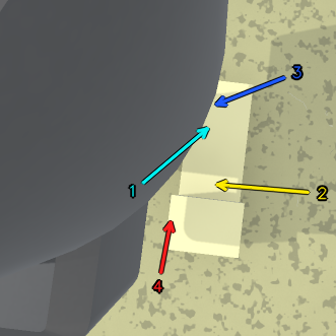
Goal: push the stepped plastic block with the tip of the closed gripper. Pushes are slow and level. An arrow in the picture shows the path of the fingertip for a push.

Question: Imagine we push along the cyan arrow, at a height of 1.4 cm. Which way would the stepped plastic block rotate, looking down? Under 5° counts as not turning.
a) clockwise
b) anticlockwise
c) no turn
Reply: a
